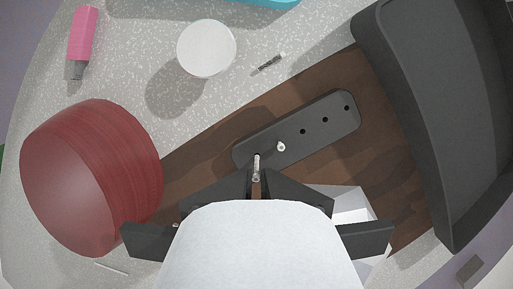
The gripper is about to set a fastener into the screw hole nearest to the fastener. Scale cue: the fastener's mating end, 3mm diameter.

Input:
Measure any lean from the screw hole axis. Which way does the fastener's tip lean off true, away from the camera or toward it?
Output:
Toward
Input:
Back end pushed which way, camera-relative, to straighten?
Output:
Toward the camera.
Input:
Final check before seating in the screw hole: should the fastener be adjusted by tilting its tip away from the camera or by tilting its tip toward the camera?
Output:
It should be adjusted by tilting its tip 21° away from the camera.
